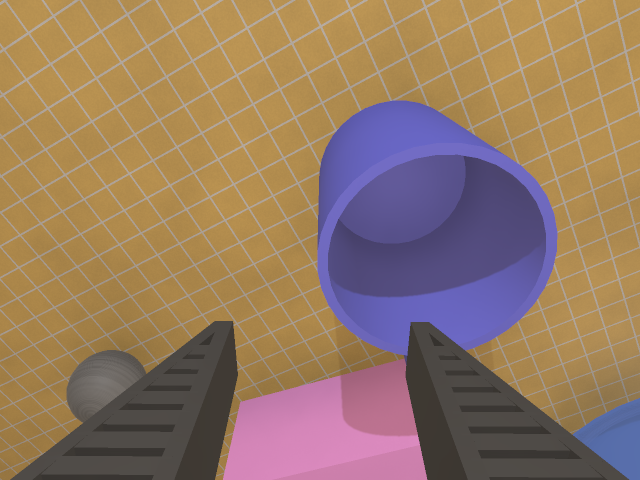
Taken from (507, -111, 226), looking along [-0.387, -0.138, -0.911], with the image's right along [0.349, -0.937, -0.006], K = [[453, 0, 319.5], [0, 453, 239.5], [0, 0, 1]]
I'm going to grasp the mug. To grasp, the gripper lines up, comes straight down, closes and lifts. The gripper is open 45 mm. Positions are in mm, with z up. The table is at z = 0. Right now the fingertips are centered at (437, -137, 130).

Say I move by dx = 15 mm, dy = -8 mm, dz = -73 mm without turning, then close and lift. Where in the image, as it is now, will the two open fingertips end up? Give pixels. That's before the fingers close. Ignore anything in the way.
(296, 209) and (409, 209)

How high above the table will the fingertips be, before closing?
57 mm

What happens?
It's held firmly, and lifts cleanly.

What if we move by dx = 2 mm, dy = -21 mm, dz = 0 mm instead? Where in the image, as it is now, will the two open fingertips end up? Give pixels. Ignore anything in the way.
(314, 366) and (483, 367)

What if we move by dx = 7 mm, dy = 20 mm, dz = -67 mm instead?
(221, 210) and (338, 211)
